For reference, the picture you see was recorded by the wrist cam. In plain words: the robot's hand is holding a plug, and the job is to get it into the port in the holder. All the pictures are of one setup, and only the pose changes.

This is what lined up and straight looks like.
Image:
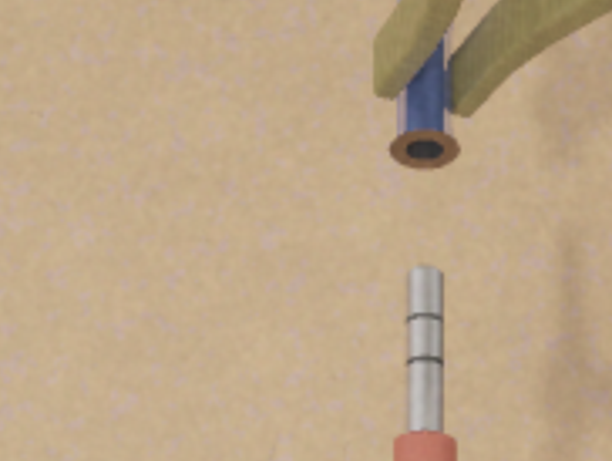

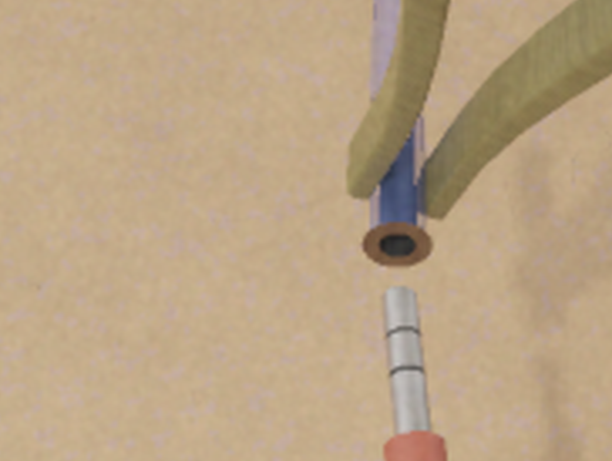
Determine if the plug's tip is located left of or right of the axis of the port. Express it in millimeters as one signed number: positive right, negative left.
0.2
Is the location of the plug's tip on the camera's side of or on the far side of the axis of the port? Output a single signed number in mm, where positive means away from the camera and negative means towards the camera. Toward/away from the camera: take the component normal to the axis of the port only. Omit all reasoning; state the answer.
3.8
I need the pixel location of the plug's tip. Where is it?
(398, 292)

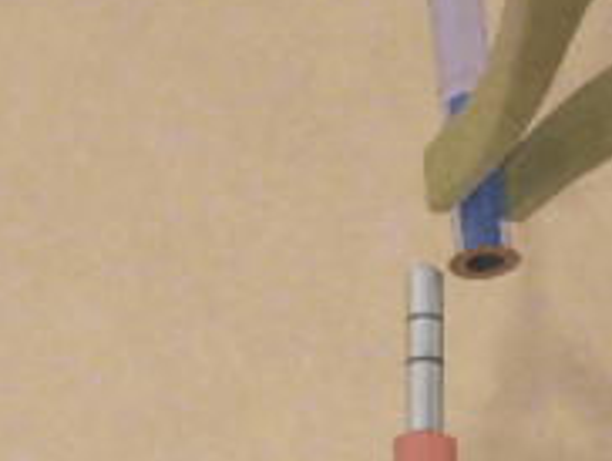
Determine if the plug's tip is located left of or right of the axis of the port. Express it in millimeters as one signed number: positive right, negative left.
-10.1
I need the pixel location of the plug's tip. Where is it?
(424, 270)

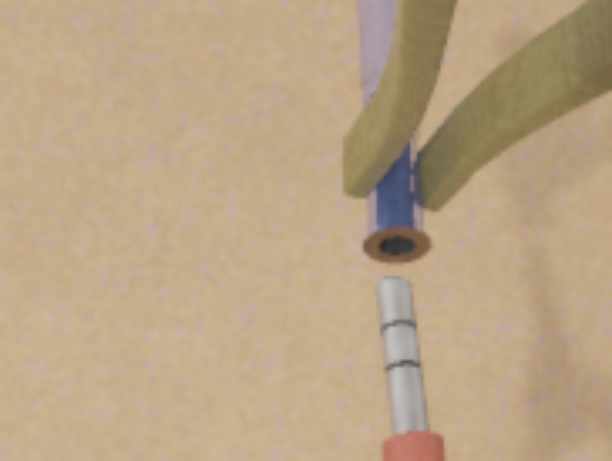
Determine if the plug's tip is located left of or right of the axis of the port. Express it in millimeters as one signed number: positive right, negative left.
-1.1
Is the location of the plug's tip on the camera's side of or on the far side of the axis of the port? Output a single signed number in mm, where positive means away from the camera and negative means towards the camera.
-3.0
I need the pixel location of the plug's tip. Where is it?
(392, 282)

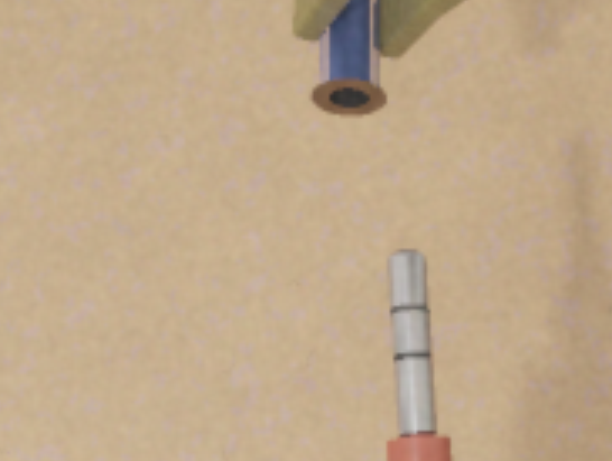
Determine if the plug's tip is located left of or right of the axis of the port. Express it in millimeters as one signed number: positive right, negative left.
9.3
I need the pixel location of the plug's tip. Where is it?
(405, 252)
